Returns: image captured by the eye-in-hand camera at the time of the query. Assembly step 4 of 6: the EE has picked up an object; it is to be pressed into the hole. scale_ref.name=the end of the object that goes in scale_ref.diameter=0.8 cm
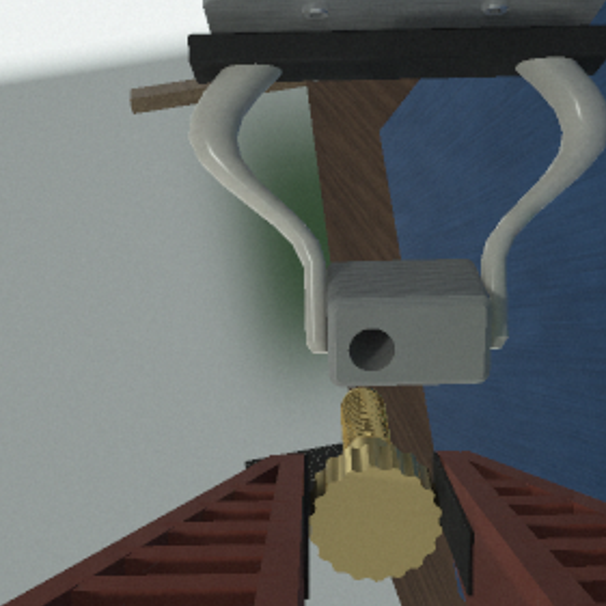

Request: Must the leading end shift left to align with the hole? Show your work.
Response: Leading end at (362, 406), hole at (371, 350)
Gap along the axis ≈ 25.4 mm
Pushed straight in, it lands at (356, 351)
Its miss has a component of 15.4 px left
Scale that way ≈ 5.09 px/mm
Offset = 15.4 / 5.09 = 3.0 mm
Final answer: No
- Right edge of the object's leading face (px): (384, 403)
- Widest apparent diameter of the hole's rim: 46 px
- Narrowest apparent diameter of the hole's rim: 43 px
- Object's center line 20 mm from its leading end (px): (368, 459)
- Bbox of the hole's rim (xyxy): [348, 328, 394, 371]
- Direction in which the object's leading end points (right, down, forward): [-0.02, -0.42, 0.91]
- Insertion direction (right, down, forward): [-0.02, -0.42, 0.91]
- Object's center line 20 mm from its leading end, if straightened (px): (368, 459)
